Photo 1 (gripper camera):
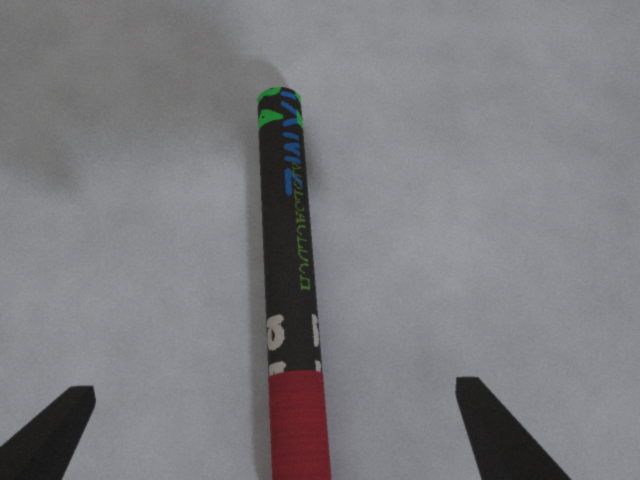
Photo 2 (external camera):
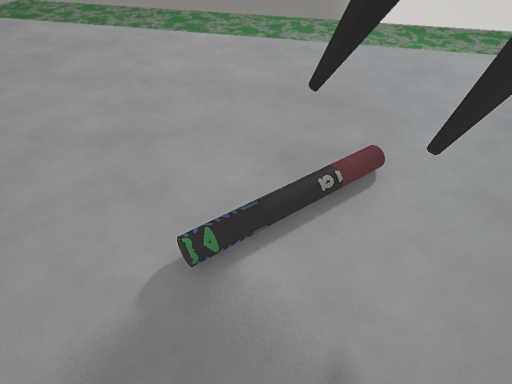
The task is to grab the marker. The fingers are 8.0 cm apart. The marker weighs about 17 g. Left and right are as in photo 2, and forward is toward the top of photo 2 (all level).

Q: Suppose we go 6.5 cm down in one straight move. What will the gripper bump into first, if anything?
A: The table
